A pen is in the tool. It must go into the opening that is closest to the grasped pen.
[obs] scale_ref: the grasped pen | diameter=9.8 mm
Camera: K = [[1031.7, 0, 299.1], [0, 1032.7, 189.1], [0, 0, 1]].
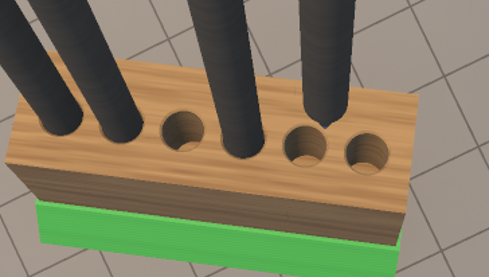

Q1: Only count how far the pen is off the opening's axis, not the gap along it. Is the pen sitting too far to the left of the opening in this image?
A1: No
